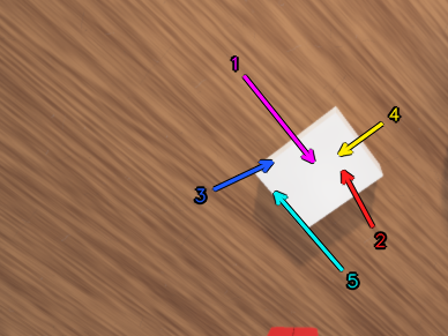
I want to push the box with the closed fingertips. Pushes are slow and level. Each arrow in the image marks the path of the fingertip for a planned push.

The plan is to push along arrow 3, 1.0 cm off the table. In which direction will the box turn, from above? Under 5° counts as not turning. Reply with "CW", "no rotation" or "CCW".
CW
